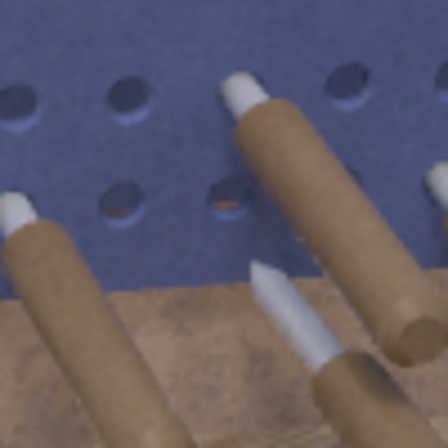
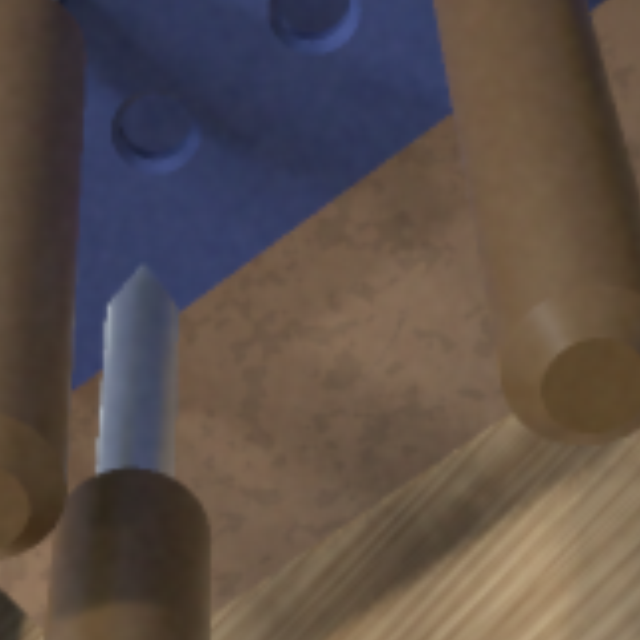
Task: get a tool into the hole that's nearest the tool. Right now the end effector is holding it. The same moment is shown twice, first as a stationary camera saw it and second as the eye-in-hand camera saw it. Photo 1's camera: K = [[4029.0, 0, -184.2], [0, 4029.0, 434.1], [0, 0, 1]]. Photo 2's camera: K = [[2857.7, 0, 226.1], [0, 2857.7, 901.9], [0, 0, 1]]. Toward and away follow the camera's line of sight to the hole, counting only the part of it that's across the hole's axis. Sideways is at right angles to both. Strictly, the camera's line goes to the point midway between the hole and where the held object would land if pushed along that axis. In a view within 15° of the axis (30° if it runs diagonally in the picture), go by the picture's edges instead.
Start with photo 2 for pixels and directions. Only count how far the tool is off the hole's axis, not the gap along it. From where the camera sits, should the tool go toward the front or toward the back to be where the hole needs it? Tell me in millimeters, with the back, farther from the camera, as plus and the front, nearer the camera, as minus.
-2.6 mm
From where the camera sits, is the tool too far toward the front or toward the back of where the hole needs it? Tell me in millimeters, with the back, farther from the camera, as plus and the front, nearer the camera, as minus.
+2.6 mm
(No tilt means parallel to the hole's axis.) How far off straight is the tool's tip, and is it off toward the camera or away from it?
2°, away from the camera
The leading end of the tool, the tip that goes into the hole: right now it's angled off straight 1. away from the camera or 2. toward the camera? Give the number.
1
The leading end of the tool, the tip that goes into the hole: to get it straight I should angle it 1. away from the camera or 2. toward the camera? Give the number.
2
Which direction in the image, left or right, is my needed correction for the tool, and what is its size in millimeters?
Right, 0.8 mm
